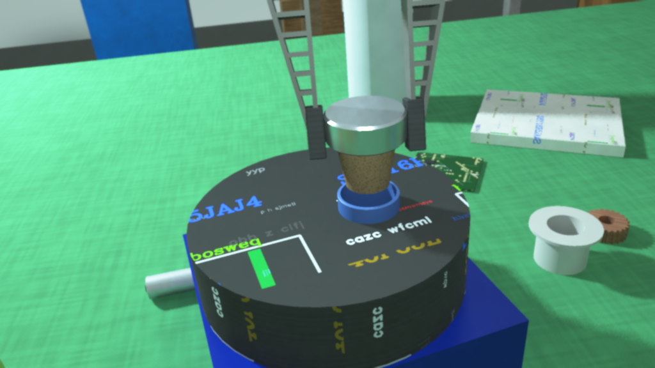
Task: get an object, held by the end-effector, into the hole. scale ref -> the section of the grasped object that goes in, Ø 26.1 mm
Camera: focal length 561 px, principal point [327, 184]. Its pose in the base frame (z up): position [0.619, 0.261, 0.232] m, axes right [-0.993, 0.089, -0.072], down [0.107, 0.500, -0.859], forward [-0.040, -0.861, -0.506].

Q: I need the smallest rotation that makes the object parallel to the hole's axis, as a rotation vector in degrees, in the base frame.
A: [0, 0, 0]

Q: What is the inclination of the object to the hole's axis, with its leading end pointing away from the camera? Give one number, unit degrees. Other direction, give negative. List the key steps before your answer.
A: If it were straight, the object would be seen about 59° from end-on
It's seen about 59° from end-on
Its back end leans 59 - 59 = 0°
So: 0

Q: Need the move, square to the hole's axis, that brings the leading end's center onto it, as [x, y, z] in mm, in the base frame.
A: [0.1, 1.7, 0.0]

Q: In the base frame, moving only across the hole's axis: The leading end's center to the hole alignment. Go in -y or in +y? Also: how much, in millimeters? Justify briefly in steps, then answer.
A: Move right ≈ 0.1 mm, along [-0.99, 0.13, 0.00]
Move away from the camera ≈ -1.7 mm, along [-0.13, -0.99, 0.00]
y: 0.1 × 0.13 + -1.7 × -0.99 = 1.7 mm
So: +y, 1.7 mm

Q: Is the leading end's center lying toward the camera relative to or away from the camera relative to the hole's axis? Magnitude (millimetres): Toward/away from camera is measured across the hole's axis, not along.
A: away, 1.7 mm

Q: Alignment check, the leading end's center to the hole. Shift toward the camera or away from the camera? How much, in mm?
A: toward, 1.7 mm

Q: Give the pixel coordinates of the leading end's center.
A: [367, 182]

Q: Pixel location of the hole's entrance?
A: [368, 191]

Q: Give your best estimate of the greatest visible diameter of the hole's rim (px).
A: 56 px

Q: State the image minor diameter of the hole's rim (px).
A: 29 px

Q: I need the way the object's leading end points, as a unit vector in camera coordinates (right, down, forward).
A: [0.07, 0.86, 0.51]

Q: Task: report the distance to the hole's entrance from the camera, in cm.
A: 26.5 cm

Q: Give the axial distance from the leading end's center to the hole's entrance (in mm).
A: 4.0 mm

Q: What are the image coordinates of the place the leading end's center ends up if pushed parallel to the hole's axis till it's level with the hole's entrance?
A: [368, 190]
